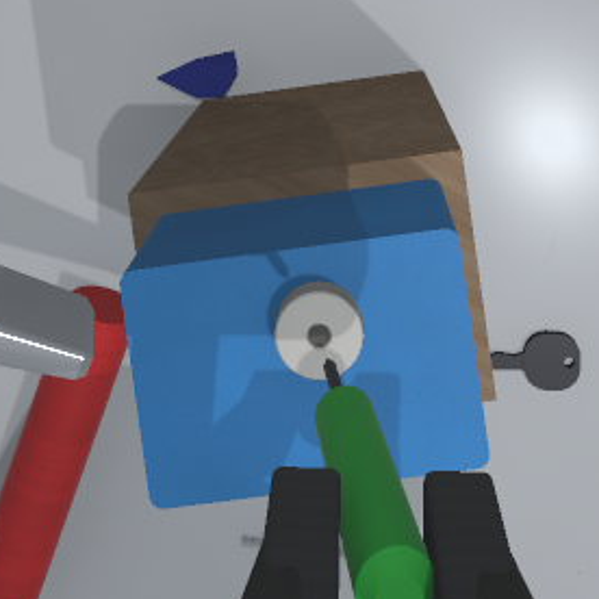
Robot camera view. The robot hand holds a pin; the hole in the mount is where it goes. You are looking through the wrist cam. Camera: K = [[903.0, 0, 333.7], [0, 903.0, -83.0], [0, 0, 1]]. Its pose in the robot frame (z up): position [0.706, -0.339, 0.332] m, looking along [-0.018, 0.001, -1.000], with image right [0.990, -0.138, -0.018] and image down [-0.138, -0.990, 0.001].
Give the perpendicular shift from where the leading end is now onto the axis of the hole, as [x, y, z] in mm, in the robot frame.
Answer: [-2.5, -2.7, 0.0]
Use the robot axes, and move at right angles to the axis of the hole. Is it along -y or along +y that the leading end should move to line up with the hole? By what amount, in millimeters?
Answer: 2.7 mm -y
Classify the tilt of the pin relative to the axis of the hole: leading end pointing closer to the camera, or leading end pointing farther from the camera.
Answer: Farther
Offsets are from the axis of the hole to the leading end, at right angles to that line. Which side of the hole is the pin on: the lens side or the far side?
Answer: the lens side
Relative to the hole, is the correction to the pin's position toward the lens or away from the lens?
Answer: Away from the lens
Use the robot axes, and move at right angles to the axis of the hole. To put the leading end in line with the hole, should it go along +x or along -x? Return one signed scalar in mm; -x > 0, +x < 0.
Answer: +2.5
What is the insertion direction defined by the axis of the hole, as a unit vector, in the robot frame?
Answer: [0.00, 0.00, -1.00]
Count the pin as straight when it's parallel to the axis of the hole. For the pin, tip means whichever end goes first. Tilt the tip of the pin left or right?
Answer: Right
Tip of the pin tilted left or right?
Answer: Left
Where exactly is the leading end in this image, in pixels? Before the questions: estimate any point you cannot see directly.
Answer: (327, 358)
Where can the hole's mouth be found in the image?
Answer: (318, 336)
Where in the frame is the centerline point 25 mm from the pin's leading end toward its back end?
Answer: (347, 425)
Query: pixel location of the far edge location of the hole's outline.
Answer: (318, 348)
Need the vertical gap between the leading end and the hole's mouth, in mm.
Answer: 15.1
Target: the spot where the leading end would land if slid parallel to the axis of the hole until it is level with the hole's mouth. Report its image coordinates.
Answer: (329, 321)
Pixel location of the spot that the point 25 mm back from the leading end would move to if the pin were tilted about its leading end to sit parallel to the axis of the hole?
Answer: (323, 438)
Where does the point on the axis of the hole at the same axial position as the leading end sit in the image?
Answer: (315, 375)
